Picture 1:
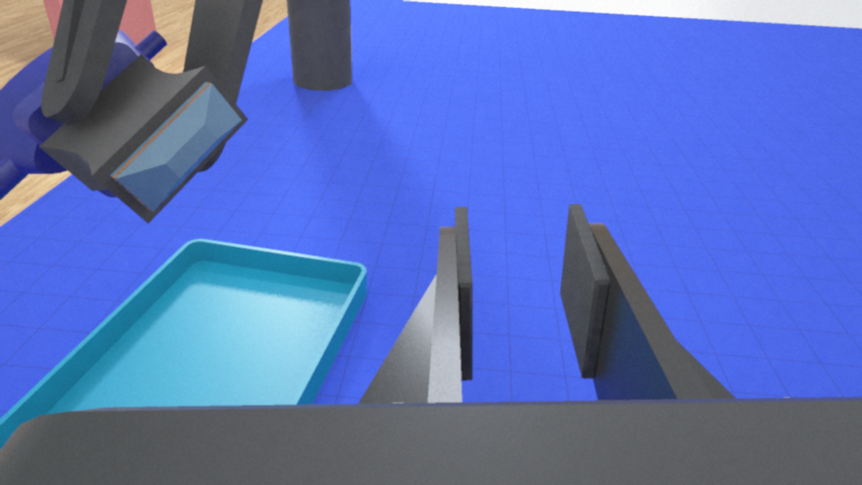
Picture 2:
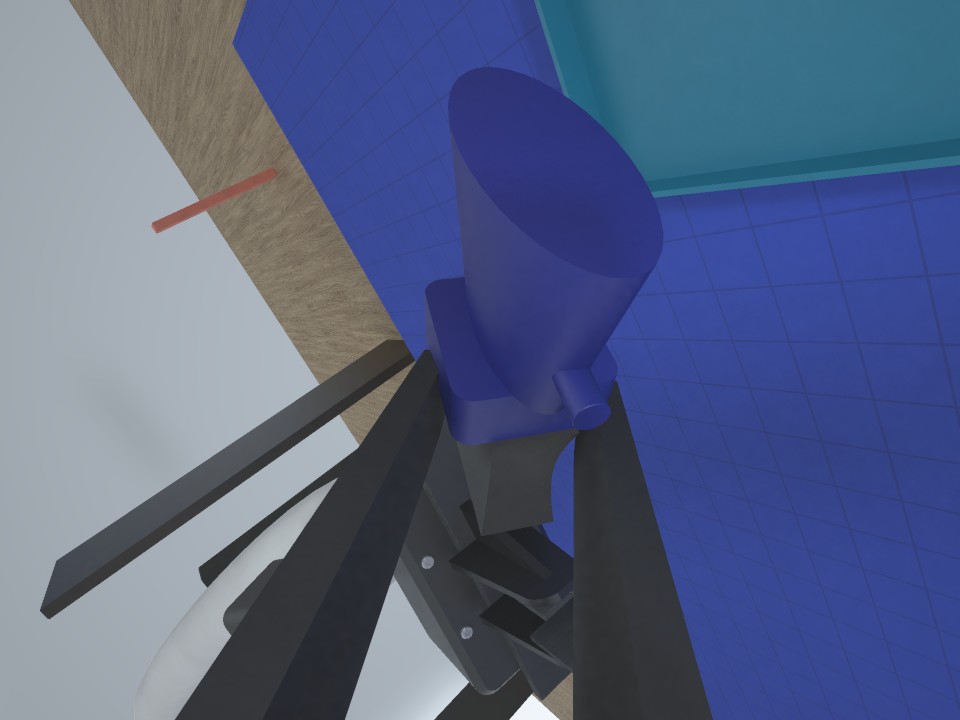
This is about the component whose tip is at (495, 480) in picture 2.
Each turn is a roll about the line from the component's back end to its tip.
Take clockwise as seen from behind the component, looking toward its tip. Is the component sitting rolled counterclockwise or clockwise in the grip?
counterclockwise

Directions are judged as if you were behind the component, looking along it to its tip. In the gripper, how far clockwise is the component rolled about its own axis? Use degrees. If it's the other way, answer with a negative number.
-23

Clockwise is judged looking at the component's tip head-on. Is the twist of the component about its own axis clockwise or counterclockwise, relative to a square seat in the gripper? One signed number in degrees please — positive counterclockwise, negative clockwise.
-23
